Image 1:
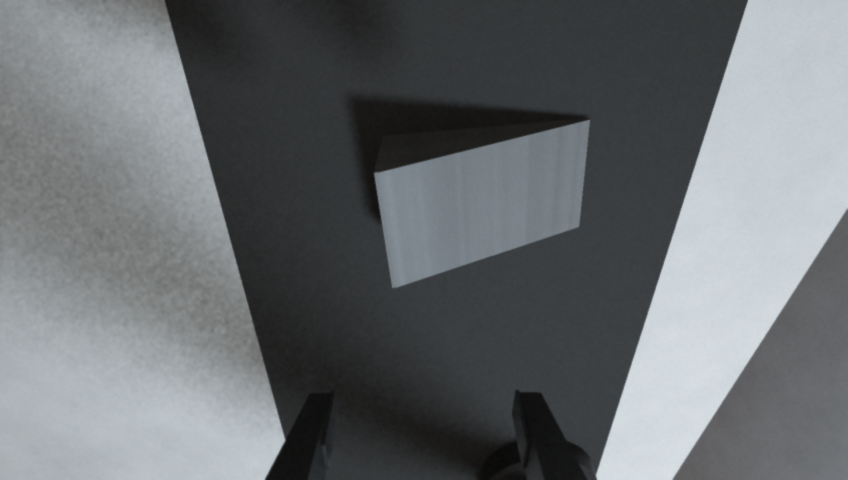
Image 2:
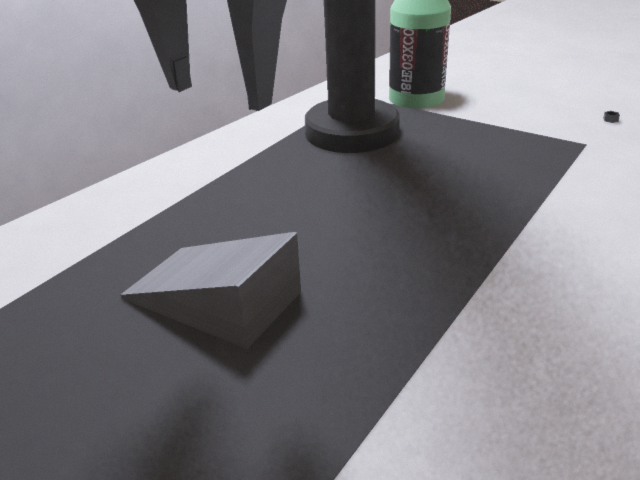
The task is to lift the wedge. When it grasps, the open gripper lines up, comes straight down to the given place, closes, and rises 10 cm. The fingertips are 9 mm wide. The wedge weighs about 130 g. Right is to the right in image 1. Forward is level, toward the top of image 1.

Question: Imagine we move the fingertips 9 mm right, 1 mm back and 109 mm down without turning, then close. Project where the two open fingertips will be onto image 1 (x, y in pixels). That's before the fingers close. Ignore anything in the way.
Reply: (395, 211) and (494, 210)

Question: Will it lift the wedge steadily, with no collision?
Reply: No

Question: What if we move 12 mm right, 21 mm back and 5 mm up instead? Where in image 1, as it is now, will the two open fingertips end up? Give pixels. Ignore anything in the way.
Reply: (386, 468) and (553, 467)

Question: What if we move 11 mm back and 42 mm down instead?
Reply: (359, 323) and (490, 322)

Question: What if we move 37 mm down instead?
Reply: (355, 308) and (494, 308)
